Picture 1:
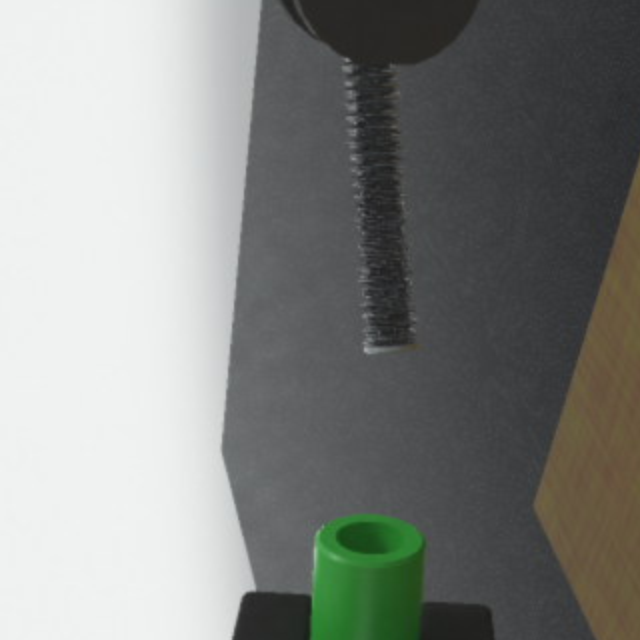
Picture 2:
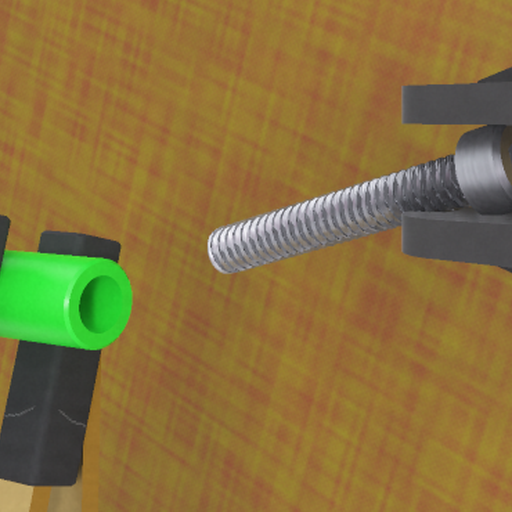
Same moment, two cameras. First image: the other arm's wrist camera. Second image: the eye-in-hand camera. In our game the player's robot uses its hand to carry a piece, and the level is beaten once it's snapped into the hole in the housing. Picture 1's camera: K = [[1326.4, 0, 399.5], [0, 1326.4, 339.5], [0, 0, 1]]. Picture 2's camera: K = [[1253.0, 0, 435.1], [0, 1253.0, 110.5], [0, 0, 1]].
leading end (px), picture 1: (391, 350)
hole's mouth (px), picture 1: (370, 537)
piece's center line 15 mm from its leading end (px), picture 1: (380, 207)
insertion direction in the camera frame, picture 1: [-0.06, 0.95, 0.32]
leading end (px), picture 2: (224, 251)
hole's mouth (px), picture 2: (101, 304)
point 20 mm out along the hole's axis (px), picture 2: (220, 318)
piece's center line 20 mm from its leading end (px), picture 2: (345, 214)
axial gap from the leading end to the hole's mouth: 18 mm
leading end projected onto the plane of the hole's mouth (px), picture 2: (118, 243)
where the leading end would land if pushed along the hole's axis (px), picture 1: (382, 504)
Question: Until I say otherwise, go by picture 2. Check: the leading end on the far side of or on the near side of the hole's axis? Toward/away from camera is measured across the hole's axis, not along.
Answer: far side
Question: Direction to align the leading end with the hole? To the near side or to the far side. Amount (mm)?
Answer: 2 mm to the near side
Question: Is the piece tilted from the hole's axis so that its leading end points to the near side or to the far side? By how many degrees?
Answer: 7° to the far side
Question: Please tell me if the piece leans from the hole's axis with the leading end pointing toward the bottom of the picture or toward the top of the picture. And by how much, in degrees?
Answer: 15° down
